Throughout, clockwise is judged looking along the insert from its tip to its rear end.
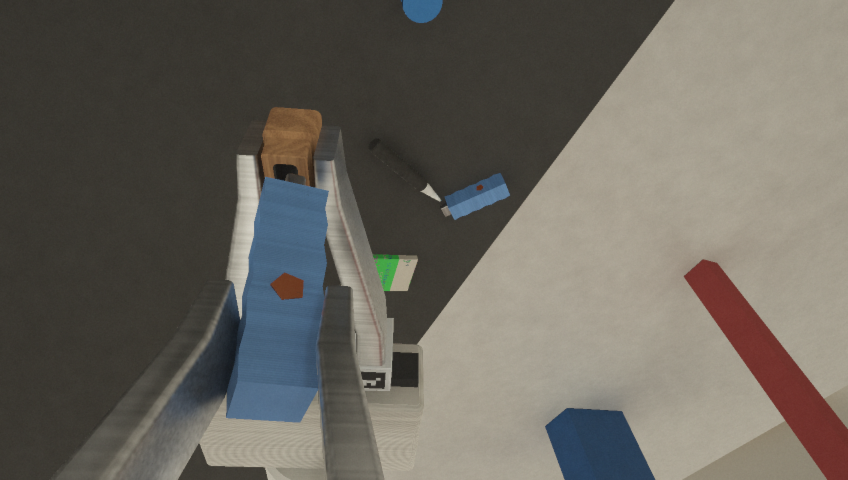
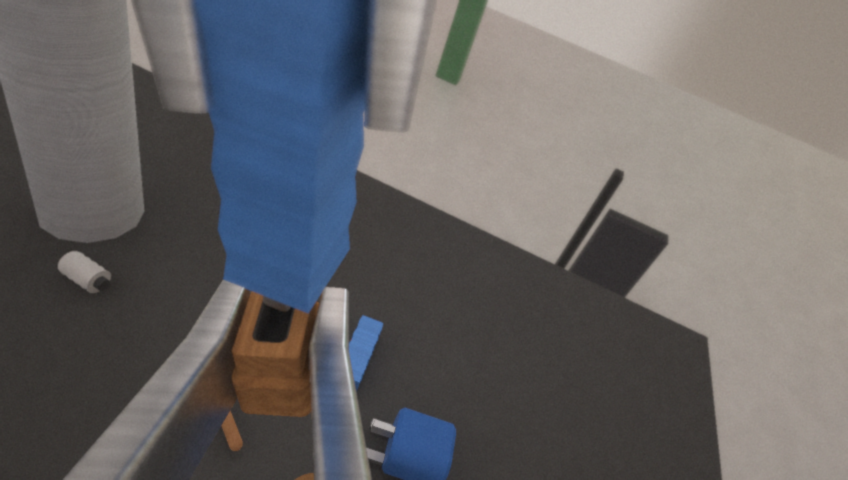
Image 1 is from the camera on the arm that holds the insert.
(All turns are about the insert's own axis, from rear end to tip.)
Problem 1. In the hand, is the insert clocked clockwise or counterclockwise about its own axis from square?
counterclockwise
